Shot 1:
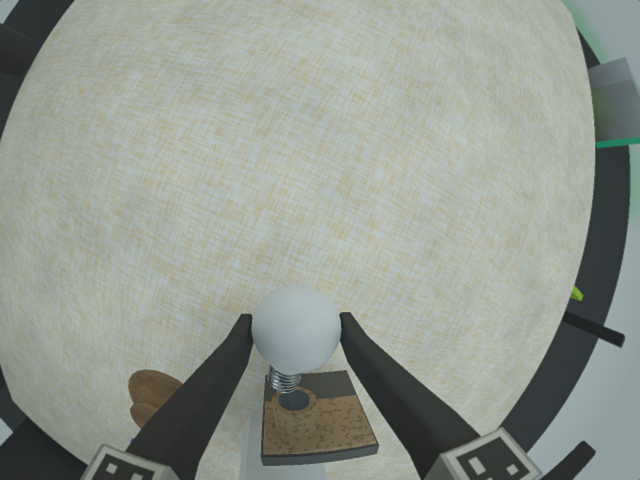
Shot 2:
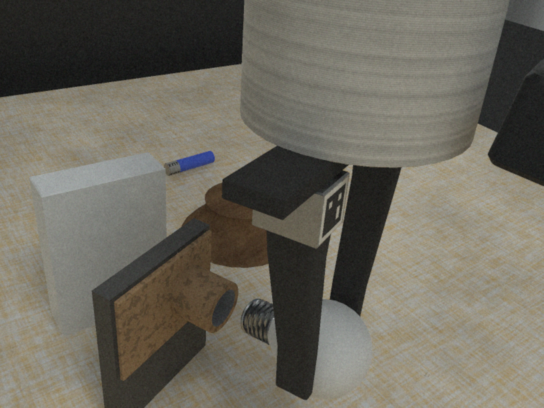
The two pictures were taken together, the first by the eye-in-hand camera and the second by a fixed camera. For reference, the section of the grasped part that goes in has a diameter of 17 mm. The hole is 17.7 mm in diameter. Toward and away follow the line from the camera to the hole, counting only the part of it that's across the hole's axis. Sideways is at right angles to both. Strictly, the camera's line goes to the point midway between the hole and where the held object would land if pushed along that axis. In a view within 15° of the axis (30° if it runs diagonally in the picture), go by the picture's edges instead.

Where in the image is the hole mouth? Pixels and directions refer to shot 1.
(294,399)
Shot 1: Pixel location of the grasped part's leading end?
(282,381)
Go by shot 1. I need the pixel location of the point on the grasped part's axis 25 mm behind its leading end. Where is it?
(290,350)
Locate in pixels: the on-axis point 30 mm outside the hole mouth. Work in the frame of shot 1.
(291,356)
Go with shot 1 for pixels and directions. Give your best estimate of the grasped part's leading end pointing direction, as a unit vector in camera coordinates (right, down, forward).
[-0.24, 0.92, 0.32]
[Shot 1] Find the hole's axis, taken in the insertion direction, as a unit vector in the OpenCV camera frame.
[-0.01, 0.99, 0.11]
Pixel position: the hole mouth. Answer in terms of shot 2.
(223,308)
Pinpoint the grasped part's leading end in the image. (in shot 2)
(253,315)
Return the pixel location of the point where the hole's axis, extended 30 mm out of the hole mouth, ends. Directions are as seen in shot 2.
(281,337)
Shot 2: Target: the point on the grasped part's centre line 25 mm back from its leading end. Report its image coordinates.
(295,335)
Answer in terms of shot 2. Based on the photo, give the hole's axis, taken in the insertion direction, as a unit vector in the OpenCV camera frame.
[-0.86, -0.34, 0.39]
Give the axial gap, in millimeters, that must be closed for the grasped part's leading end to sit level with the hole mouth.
12.2 mm
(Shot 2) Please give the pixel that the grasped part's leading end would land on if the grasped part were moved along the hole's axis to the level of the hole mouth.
(230,304)
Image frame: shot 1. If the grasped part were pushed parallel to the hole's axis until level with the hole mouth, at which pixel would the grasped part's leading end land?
(284,397)
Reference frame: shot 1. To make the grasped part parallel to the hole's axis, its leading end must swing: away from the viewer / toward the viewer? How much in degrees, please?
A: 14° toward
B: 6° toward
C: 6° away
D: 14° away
A
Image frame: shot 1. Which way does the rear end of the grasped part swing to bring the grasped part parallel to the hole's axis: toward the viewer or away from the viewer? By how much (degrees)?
14° away
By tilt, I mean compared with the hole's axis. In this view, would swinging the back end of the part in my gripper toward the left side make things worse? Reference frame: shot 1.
No
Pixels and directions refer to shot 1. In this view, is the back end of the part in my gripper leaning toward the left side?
No
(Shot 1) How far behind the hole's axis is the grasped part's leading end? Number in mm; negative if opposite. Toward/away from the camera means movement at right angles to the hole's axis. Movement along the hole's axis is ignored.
2.0
